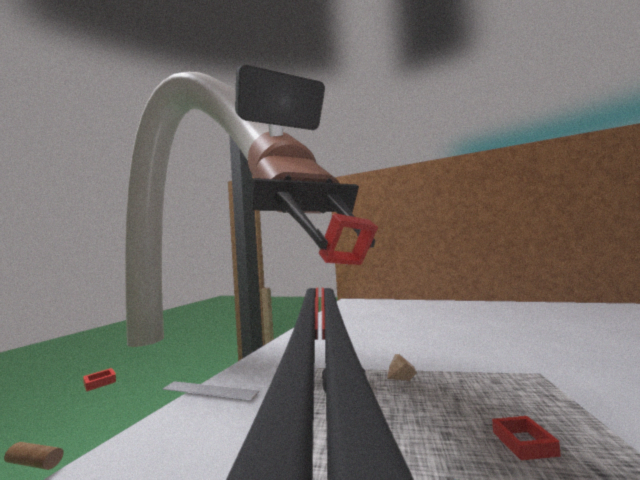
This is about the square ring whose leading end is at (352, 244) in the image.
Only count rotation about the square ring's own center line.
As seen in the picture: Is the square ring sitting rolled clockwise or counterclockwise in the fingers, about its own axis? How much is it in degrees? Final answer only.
clockwise, 10 degrees

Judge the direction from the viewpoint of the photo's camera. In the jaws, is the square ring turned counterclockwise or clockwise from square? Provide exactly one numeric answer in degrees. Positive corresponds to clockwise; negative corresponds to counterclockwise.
10

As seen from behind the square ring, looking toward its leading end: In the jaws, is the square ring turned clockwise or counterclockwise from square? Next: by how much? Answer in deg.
counterclockwise, 10 degrees

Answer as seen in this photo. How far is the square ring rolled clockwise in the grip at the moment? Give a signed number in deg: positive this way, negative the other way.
10
